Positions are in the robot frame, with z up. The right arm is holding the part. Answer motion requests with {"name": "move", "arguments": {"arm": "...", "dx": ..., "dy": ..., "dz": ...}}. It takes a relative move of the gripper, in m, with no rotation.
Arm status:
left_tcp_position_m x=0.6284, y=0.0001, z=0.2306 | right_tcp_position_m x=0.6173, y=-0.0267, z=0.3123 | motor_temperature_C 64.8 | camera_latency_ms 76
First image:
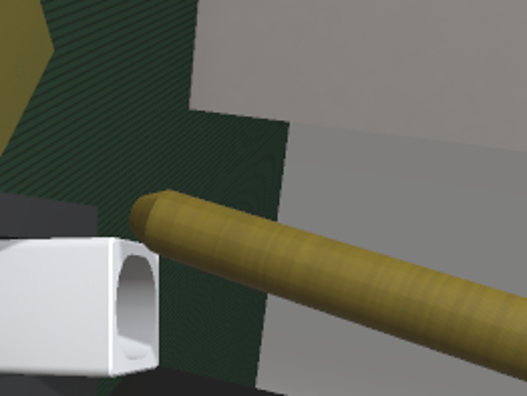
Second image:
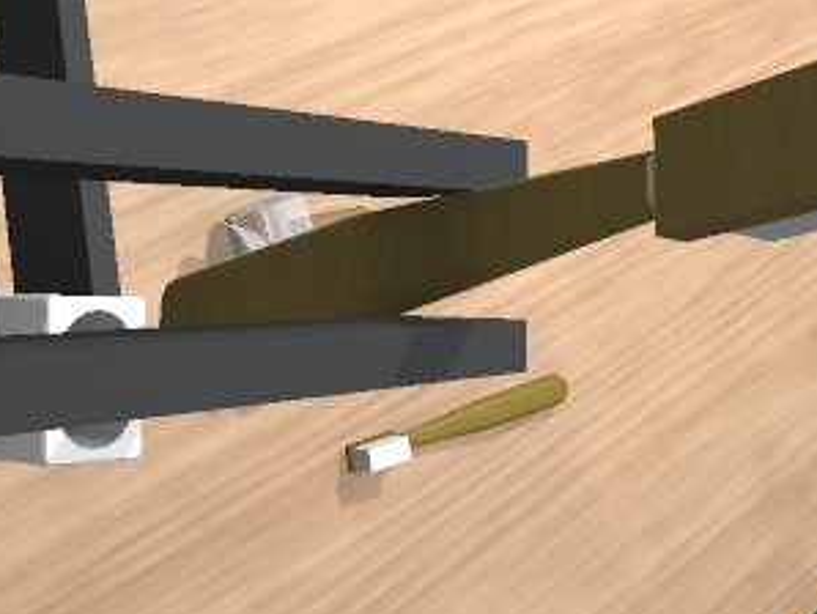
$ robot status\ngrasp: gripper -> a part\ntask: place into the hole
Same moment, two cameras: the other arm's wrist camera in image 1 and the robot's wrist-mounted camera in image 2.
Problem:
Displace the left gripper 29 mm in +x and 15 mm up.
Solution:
{"name": "move", "arguments": {"arm": "left", "dx": 0.0290, "dy": 0.0000, "dz": 0.0150}}
